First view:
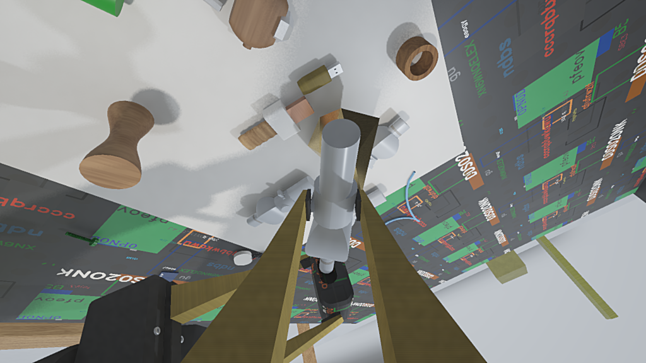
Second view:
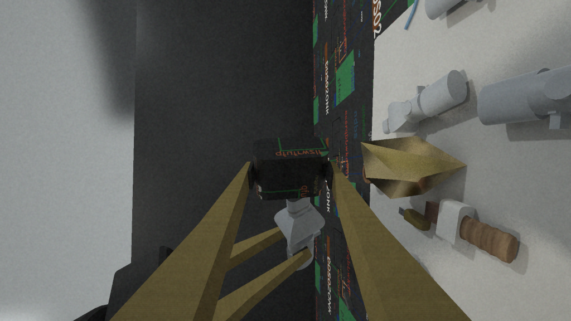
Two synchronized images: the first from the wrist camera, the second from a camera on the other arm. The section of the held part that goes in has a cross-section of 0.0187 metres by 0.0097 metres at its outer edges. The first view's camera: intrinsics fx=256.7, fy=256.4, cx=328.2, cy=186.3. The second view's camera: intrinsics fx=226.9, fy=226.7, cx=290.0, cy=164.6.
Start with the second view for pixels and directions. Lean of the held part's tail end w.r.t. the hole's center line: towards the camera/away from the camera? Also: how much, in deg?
6.2° away
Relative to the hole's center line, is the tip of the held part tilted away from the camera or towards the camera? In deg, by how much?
6.2° towards
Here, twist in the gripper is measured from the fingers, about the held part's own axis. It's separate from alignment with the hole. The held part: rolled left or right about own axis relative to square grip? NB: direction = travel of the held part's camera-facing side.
Right
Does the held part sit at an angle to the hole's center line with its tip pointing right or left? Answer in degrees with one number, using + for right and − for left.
-4.0
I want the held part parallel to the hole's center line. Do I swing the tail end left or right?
Left
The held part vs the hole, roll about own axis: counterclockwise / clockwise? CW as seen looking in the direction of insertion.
Clockwise
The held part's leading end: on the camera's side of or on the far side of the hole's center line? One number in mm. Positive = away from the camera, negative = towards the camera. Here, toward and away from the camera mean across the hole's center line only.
+2
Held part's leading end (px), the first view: [327, 262]
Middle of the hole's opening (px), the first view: [326, 269]
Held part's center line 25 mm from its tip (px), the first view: [329, 240]
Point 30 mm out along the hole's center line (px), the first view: [326, 248]
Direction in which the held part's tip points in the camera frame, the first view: [-0.07, 0.76, 0.64]
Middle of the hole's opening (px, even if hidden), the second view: [294, 190]
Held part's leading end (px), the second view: [298, 194]
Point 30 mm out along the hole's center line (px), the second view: [293, 218]
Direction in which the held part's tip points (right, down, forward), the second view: [-0.05, -0.74, -0.68]
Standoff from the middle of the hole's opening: 5 mm
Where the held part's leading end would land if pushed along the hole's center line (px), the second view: [298, 188]
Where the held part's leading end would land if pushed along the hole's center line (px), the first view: [327, 265]
